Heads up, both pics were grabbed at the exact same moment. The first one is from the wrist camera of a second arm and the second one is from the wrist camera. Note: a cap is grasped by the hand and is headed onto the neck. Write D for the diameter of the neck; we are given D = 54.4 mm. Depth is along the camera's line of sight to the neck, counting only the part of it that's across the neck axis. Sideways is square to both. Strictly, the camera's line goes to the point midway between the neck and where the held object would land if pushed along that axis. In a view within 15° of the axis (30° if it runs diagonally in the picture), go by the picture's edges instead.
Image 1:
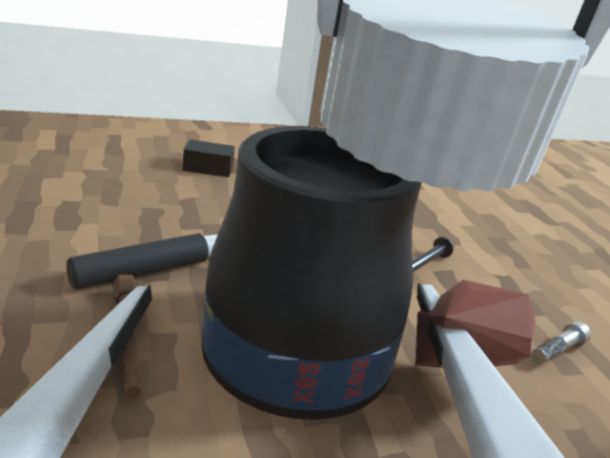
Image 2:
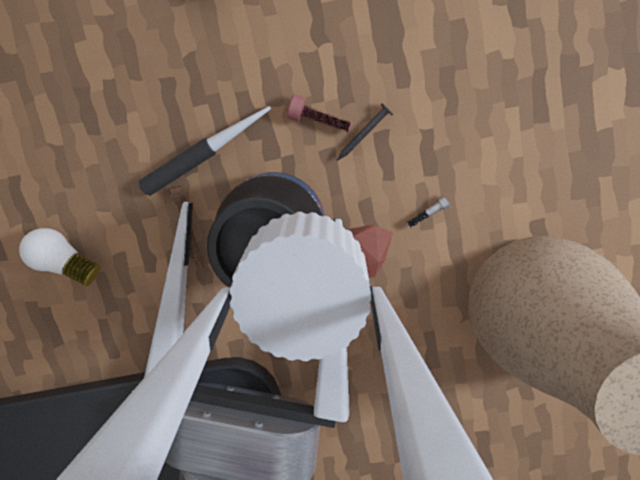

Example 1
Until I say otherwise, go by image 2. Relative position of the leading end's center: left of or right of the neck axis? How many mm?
right, 25 mm

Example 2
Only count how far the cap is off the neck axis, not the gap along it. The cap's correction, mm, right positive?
-25 mm

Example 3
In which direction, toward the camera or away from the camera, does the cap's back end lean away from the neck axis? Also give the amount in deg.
away, 6 degrees

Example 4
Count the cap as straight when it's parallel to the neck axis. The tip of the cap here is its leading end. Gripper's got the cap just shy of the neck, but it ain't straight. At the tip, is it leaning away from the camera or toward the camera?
Toward
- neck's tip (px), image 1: (331, 157)
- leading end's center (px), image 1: (428, 132)
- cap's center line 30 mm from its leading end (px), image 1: (460, 22)
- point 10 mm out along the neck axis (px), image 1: (337, 124)
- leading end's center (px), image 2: (304, 271)
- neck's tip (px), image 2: (258, 249)
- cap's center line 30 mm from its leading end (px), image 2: (300, 299)
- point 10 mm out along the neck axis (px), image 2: (255, 255)
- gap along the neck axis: 13 mm
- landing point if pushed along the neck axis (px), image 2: (305, 263)
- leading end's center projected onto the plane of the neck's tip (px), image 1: (417, 176)
